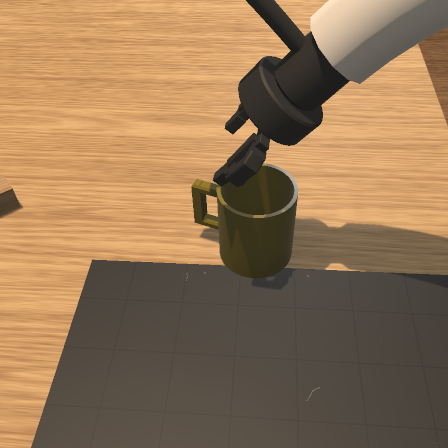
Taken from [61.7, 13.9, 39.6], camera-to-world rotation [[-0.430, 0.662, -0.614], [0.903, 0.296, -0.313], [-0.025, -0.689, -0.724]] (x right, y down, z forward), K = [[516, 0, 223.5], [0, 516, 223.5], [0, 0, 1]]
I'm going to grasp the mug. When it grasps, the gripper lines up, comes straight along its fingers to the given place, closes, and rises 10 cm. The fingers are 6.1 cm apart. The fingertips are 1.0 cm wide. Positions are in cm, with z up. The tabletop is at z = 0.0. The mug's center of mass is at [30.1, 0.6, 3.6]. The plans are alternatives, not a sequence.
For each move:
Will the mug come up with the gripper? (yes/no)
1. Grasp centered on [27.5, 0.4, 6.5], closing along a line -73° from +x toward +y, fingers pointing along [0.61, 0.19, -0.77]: no
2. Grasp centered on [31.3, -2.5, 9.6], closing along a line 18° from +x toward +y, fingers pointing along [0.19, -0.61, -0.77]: no
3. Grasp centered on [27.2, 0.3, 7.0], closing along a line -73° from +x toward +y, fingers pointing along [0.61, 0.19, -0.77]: no
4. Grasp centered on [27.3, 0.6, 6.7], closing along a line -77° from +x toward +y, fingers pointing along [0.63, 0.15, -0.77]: no
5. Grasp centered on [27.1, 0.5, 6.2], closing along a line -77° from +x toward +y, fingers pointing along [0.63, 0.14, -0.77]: no
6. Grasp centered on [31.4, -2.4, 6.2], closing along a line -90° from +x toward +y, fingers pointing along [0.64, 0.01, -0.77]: yes
